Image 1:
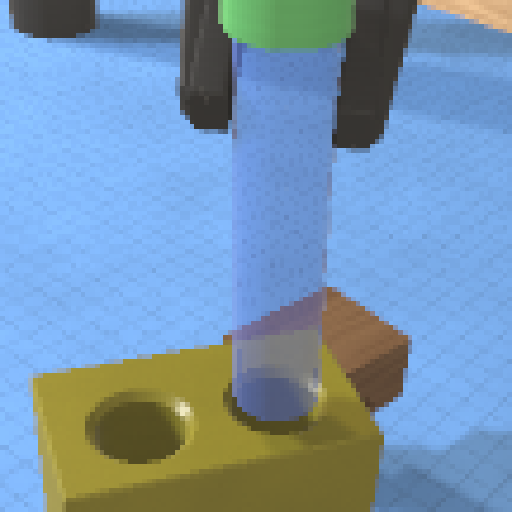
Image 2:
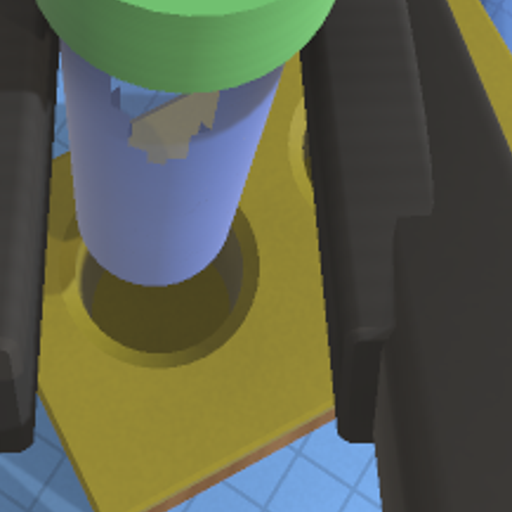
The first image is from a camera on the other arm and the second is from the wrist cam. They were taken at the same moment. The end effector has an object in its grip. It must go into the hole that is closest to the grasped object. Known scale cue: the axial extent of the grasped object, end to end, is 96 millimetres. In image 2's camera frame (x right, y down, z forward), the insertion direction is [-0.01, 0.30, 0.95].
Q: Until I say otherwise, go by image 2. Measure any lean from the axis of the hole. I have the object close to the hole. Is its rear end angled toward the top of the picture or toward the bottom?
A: Top
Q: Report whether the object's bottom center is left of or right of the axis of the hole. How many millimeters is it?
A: 0.6 mm left
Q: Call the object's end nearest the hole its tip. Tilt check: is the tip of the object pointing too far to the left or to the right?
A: left
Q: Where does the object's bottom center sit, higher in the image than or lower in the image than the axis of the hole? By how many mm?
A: 5.6 mm higher
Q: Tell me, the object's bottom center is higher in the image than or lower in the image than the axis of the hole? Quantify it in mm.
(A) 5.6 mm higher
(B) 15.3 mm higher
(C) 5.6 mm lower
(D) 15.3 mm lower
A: A
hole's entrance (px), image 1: (275, 399)
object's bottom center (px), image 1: (276, 396)
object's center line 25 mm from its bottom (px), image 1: (279, 303)
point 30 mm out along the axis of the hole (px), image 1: (284, 287)
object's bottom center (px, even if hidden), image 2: (154, 210)
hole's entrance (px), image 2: (159, 265)
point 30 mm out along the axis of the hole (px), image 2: (157, 219)
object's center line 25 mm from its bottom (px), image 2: (160, 154)
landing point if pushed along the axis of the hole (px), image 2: (154, 218)
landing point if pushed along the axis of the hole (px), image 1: (275, 415)
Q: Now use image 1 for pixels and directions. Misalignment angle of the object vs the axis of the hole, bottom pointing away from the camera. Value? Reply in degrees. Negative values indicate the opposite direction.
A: 2
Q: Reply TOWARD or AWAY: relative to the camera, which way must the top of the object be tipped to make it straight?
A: AWAY
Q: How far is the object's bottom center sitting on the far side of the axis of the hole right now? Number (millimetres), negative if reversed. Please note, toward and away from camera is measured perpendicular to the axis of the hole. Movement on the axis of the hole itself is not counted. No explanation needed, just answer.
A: -5.6
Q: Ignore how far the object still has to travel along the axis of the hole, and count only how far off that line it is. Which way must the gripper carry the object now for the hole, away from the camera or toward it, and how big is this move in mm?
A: Away from the camera, 5.6 mm.
